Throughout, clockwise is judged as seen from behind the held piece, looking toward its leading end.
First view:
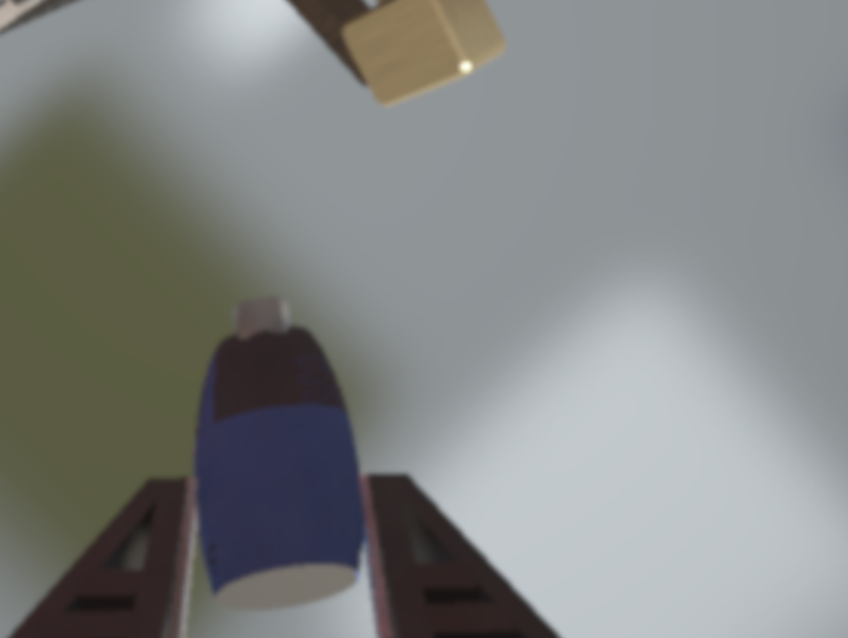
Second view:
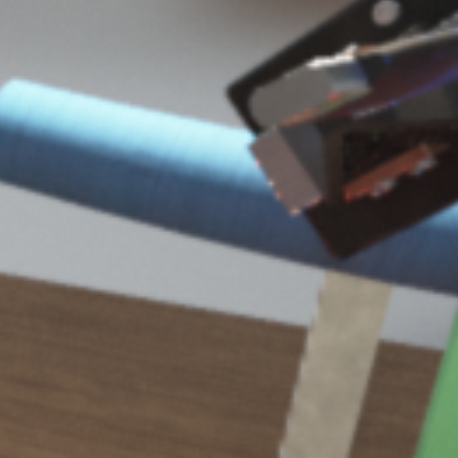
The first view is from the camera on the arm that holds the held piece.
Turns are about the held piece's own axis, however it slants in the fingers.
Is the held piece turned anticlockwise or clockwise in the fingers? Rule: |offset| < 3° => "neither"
Anticlockwise
